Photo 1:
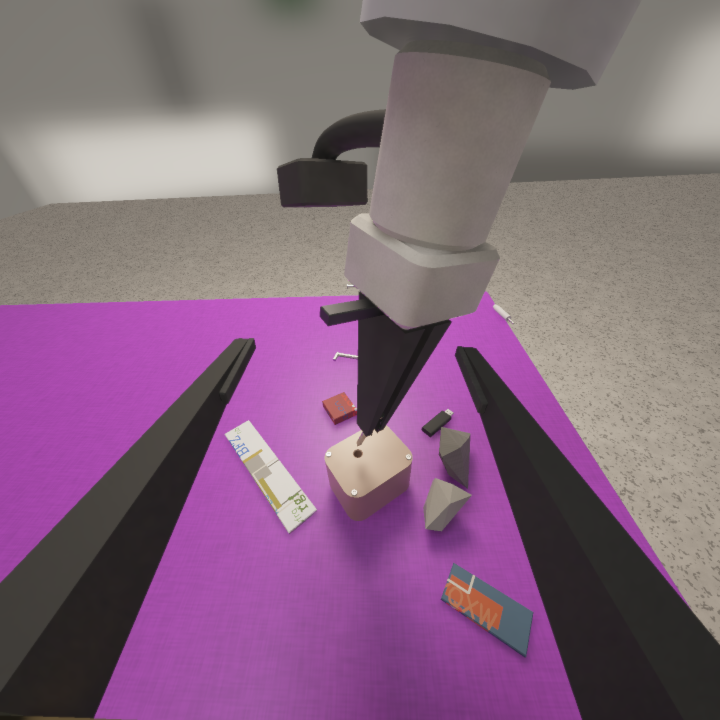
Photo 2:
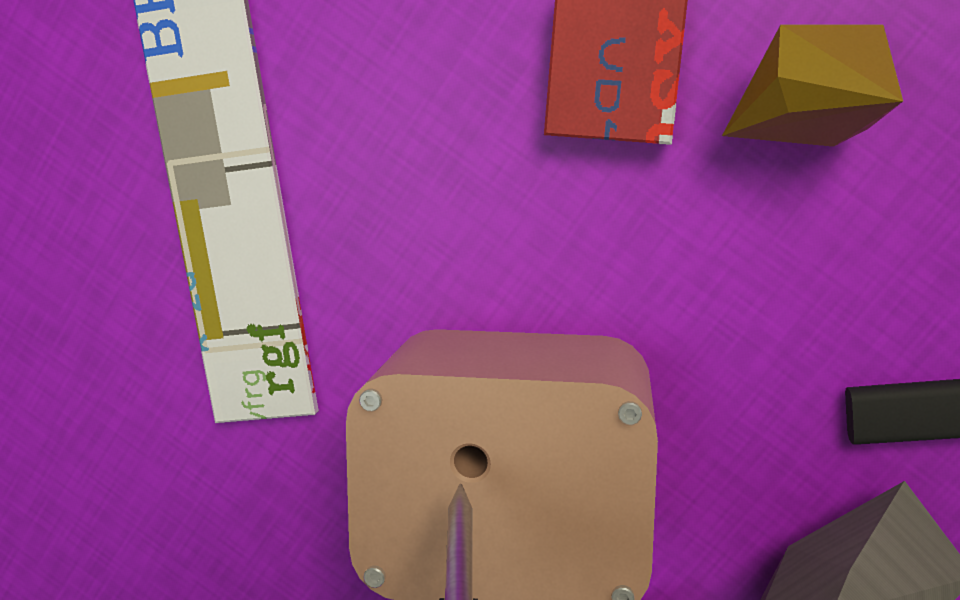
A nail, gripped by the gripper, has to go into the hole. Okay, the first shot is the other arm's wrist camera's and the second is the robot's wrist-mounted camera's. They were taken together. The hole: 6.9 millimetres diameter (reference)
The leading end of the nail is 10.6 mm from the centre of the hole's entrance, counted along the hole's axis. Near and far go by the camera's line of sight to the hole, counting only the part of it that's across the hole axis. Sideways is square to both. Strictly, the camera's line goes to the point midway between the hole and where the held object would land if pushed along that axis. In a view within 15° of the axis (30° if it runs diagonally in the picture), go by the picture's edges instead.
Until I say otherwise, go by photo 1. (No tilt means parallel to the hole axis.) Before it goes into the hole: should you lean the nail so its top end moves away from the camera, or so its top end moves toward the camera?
away

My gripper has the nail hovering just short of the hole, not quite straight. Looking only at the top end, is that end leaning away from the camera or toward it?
Toward the camera.
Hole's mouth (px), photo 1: (357, 453)
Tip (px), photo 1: (357, 446)
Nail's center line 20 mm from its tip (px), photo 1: (363, 434)
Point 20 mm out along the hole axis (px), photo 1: (356, 438)
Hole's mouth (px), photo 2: (470, 463)
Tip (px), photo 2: (460, 485)
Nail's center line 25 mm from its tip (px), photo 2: (458, 586)
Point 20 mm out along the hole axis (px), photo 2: (452, 504)
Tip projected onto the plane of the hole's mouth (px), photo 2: (469, 464)
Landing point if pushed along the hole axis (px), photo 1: (357, 453)

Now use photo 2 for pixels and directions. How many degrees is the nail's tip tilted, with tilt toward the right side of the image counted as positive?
-14.6°

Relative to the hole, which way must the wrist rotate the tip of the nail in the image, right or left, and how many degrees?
Right, 14.6 degrees

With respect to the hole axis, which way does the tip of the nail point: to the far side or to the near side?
Near side

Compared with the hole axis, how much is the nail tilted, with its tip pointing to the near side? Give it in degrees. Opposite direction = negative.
+13.4
